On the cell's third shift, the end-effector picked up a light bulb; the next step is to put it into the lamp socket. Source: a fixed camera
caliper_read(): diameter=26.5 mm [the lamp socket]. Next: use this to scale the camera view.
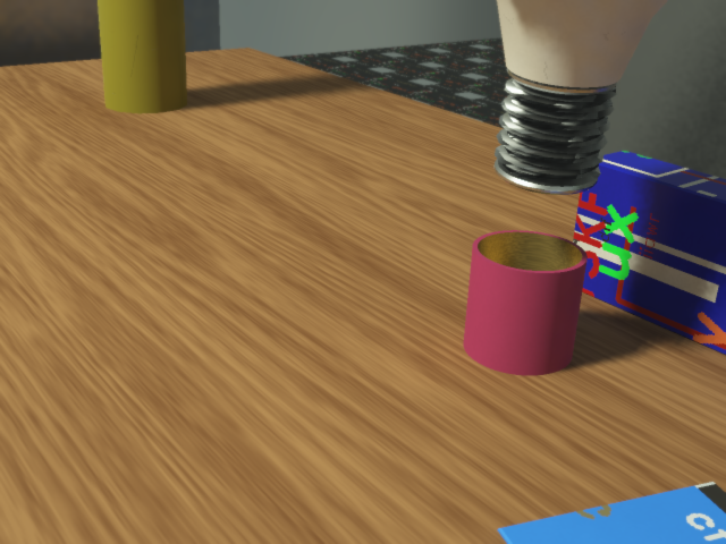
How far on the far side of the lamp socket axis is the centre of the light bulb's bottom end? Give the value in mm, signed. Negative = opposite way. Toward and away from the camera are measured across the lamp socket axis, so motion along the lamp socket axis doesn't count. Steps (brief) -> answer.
Lower end at (545, 174), lamp socket at (529, 250)
Gap along the axis ≈ 21.0 mm
Pushed straight in, it lands at (535, 254)
Its miss has a component of 3.2 px nearer to the camera
Scale that way ≈ 1.43 px/mm
Offset = 3.2 / 1.43 = 2.2 mm
Final answer: -2.2

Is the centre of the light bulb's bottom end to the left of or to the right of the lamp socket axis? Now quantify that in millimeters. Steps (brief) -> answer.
Lower end at (545, 174), lamp socket at (529, 250)
Gap along the axis ≈ 21.0 mm
Pushed straight in, it lands at (535, 254)
Its miss has a component of 6.0 px to the right
Scale that way ≈ 4.0 px/mm
Offset = 6.0 / 4.0 = 1.5 mm
Final answer: 1.5 mm right

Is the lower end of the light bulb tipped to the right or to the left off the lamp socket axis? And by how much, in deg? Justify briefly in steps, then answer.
Lower end at (545, 174)
30 mm back along its center line: (565, 52)
If it were straight, that would be at (560, 49)
The difference has a component of 5.3 px to the right
At about 4.47 px/mm, that's 5.3 / 4.47 = 1.2 mm
Its top leans asin(1.2 / 30) = 2° that way, so its lower end points to the left
Final answer: 2 deg left

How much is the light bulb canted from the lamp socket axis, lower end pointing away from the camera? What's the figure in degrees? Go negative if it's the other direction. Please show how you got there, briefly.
Lower end at (545, 174)
30 mm back along its center line: (565, 52)
If it were straight, that would be at (560, 49)
The difference has a component of 2.0 px nearer to the camera
At about 0.7 px/mm, that's 2.0 / 0.7 = 2.9 mm
Its top leans asin(2.9 / 30) = 6° that way, so its lower end points further from the camera
Final answer: 6

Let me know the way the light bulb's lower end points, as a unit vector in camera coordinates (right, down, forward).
[-0.05, 0.87, 0.50]
